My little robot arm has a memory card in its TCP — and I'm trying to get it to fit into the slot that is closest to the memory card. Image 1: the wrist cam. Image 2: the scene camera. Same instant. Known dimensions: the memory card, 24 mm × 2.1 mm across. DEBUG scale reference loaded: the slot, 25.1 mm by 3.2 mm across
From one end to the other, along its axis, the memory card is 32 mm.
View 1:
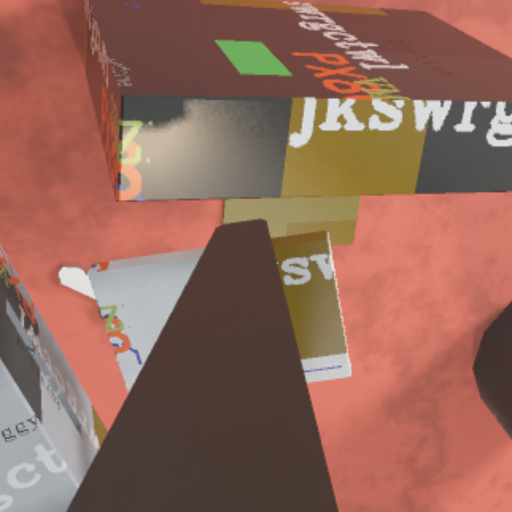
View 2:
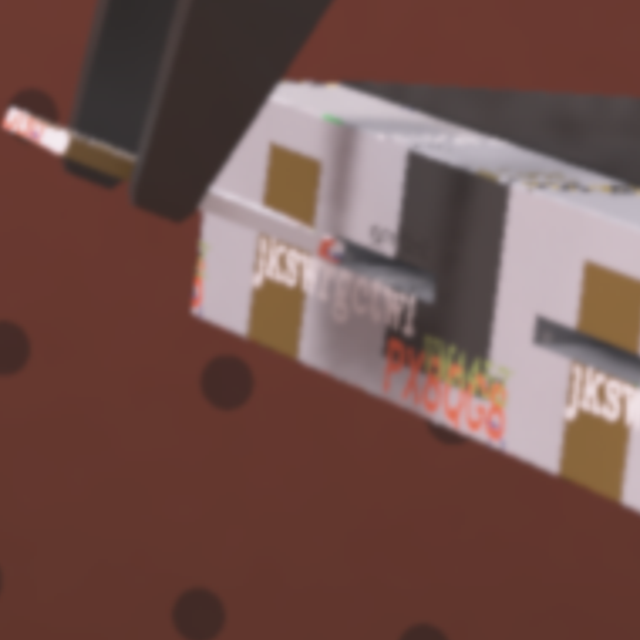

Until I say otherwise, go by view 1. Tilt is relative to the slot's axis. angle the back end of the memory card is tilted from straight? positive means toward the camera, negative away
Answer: +10°
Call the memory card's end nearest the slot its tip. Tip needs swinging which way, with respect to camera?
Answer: Toward the camera.
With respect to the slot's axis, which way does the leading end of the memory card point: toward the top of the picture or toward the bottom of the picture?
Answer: Up
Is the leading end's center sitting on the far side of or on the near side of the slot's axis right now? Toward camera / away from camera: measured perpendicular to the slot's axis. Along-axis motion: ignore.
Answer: Near side
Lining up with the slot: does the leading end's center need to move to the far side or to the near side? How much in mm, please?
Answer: 4 mm to the far side
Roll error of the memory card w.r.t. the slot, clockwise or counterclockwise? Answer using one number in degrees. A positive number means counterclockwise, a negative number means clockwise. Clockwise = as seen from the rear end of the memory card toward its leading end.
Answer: 0
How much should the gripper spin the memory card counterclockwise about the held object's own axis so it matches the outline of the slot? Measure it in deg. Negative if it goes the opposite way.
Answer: 0
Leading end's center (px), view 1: (112, 338)
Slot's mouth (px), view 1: (45, 371)
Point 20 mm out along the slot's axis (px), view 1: (178, 312)
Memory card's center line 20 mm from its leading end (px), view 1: (254, 318)
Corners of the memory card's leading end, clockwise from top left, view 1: (90, 264), (135, 396), (132, 407), (86, 273)
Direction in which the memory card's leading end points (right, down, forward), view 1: [-0.99, 0.14, 0.02]
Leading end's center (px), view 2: (308, 238)
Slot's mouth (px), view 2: (384, 269)
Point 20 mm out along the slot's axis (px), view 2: (212, 262)
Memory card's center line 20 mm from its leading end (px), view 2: (139, 171)
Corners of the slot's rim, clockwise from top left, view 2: (337, 235), (436, 274), (432, 303), (334, 263)
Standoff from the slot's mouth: 11 mm
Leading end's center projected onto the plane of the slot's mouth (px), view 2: (399, 242)
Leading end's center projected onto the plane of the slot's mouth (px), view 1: (37, 371)
